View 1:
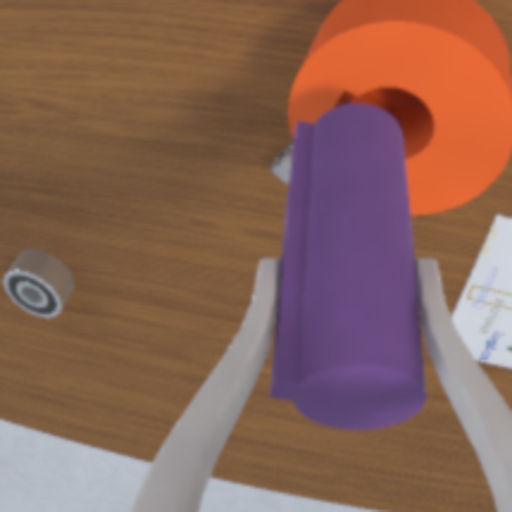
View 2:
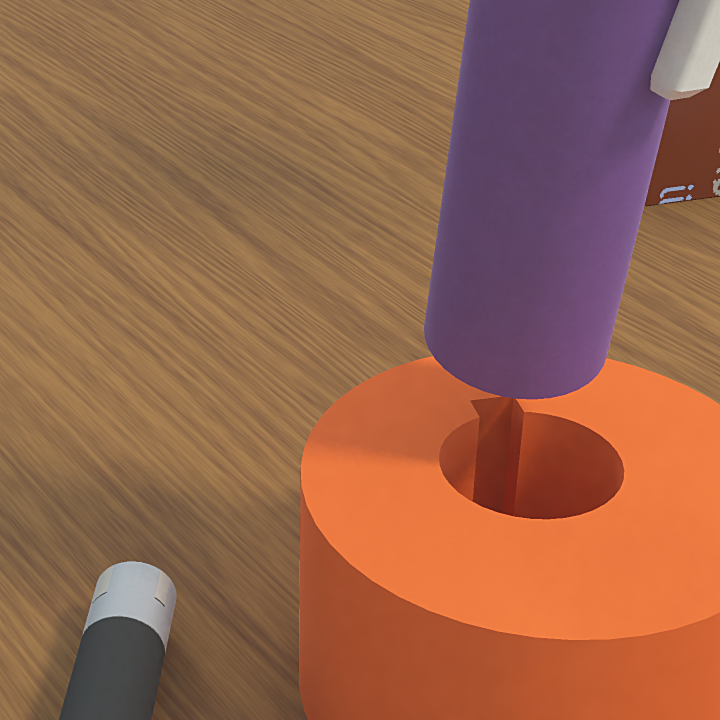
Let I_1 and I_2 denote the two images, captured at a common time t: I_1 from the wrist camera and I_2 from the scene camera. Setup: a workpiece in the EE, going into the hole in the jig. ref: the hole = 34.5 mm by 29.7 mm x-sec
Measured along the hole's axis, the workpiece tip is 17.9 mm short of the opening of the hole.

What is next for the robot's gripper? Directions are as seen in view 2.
Tilt the workpiece's back end 4.3 deg left and 9.1 deg farther from the camera, pivoting on its tip. Turn it 12.5 deg clockwise, as seen from its back end. Move the workpiece 5 mm right and 9 mm closer to the camera. Then push it straight in.
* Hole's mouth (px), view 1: (390, 124)
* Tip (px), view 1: (356, 141)
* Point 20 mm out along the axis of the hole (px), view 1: (383, 158)
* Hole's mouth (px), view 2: (531, 462)
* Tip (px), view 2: (515, 336)
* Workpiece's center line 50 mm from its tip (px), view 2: (568, 61)
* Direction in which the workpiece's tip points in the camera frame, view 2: [-0.08, 0.75, 0.66]
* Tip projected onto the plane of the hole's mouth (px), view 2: (506, 429)
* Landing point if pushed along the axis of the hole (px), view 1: (364, 112)

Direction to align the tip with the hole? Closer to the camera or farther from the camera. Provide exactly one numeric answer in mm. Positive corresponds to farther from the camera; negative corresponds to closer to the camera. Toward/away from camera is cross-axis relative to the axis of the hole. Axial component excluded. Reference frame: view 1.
2
